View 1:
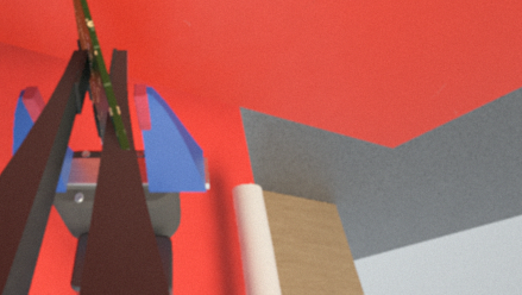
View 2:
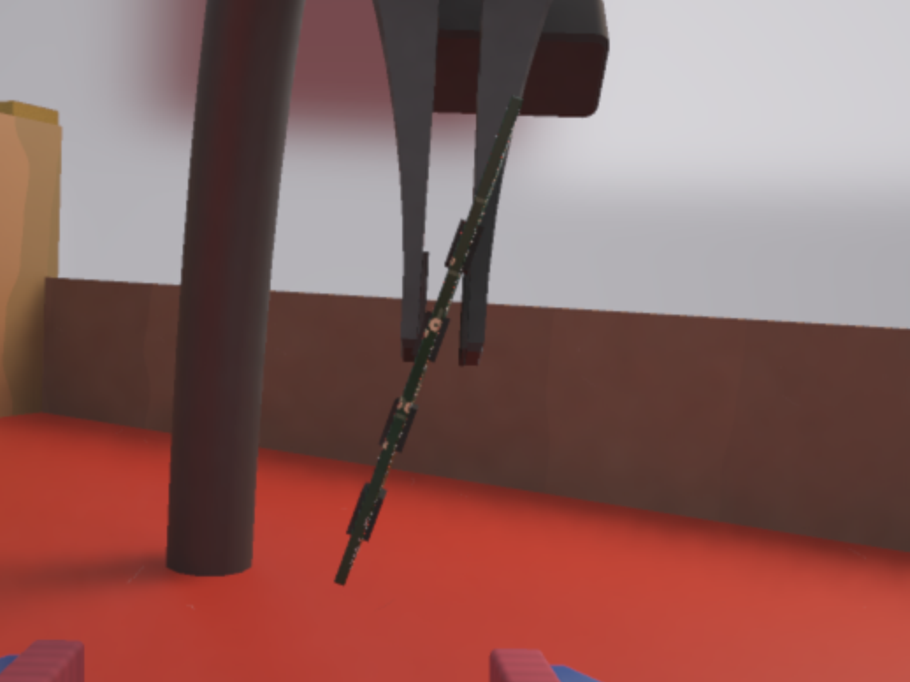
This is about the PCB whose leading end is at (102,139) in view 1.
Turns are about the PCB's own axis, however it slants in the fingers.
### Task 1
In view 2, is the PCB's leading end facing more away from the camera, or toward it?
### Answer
toward
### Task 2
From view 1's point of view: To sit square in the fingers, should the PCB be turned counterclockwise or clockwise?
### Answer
clockwise
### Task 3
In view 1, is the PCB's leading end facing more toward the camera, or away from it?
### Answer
away
